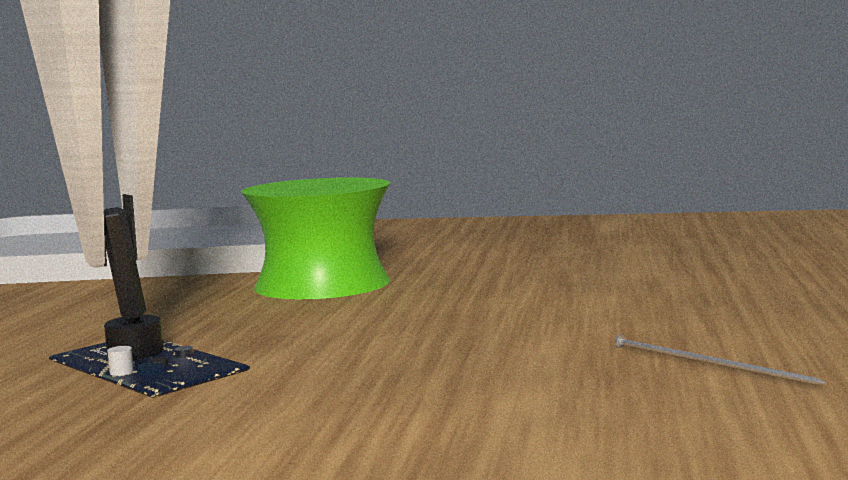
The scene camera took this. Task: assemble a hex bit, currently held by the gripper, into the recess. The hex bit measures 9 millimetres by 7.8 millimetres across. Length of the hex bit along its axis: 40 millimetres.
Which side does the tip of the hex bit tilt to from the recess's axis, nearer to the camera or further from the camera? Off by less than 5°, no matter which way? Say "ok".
Further
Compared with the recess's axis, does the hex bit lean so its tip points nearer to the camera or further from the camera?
Further
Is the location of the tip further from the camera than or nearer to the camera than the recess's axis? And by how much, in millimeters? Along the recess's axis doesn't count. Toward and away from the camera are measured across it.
Further, 0.3 mm
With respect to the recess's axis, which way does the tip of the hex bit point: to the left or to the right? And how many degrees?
Right, 6°
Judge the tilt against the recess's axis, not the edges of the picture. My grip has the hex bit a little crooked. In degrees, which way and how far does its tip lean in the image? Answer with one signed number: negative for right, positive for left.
-6°
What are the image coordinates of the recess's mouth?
(132, 320)
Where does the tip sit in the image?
(134, 314)
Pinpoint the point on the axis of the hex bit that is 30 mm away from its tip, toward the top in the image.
(117, 237)
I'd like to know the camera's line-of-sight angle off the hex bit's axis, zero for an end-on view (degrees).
65°
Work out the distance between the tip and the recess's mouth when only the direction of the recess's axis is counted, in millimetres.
2.2 mm
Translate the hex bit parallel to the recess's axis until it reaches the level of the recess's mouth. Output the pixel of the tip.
(134, 320)
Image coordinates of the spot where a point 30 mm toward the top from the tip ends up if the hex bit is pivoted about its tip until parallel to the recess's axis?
(126, 231)
